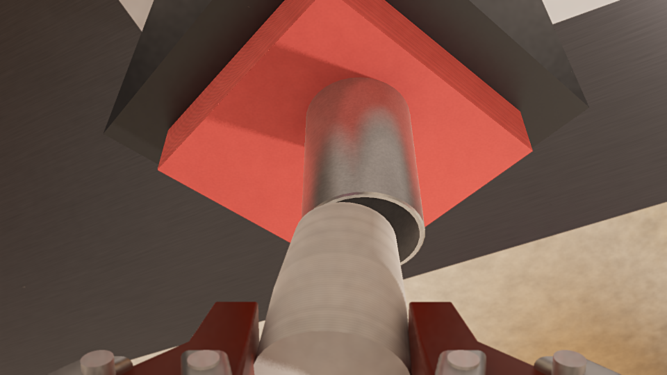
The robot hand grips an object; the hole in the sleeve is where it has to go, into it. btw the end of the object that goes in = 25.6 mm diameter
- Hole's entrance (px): (362, 237)
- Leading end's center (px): (345, 242)
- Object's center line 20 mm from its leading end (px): (338, 313)
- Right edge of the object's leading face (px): (396, 243)
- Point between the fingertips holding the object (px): (333, 356)
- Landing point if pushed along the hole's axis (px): (344, 205)
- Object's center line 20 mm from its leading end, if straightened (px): (346, 321)
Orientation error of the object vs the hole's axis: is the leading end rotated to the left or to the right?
Right
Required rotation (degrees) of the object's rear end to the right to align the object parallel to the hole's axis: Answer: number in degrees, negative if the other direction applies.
4
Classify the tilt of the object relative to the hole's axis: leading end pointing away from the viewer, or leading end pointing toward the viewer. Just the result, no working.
Away
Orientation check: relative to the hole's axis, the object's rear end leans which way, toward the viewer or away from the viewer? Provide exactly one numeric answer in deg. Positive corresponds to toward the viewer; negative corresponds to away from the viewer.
7
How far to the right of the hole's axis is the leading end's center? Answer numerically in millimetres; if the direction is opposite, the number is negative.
-3.9
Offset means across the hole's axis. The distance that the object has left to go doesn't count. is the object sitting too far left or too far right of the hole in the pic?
too far left
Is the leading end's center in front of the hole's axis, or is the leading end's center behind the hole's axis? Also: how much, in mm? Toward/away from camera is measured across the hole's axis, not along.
10.7 mm in front
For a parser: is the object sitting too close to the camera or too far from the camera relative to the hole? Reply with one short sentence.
It is too close to the camera.
